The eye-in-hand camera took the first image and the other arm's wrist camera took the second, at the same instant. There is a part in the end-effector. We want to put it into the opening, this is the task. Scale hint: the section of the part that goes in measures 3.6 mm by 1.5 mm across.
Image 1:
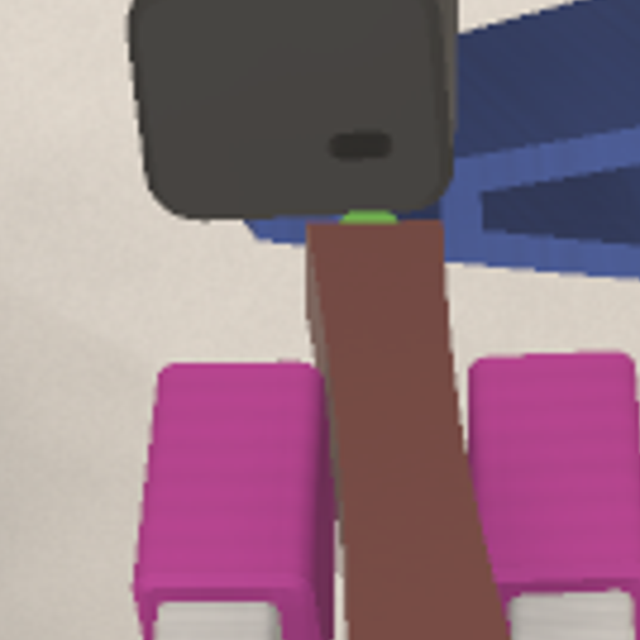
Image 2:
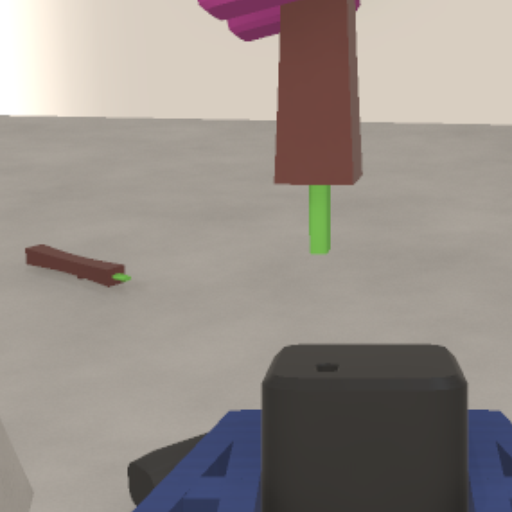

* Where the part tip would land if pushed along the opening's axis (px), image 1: (375, 153)
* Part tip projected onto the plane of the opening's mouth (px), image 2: (320, 369)
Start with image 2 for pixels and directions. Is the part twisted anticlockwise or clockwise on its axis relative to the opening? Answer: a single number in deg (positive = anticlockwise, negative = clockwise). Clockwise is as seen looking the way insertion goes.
-5
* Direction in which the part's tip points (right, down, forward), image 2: [0.00, 1.00, 0.09]
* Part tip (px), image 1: (368, 223)
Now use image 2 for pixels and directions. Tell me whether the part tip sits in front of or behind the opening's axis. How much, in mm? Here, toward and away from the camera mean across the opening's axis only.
0.8 mm in front
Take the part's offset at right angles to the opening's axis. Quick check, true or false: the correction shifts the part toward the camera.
False
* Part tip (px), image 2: (320, 251)
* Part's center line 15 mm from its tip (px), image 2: (319, 68)
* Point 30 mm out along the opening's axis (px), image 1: (334, 391)
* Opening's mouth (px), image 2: (326, 367)
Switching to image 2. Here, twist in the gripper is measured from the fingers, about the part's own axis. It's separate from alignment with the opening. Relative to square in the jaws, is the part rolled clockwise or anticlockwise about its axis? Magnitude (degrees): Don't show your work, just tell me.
4° clockwise
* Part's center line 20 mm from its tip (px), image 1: (389, 395)
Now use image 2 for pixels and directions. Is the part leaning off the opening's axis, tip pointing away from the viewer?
Yes
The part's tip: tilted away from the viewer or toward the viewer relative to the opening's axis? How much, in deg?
5° away
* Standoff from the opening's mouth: 9.7 mm
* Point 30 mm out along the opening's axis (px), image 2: (327, 6)
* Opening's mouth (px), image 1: (360, 146)
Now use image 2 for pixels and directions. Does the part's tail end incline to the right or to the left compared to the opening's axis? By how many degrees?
0°
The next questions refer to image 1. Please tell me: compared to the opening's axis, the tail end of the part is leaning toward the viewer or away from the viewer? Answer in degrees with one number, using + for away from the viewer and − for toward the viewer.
-1
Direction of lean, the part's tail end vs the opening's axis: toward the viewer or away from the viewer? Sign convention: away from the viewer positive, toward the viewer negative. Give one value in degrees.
-1
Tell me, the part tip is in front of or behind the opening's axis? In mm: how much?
0.4 mm behind
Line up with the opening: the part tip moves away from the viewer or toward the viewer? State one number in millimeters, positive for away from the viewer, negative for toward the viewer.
-0.4
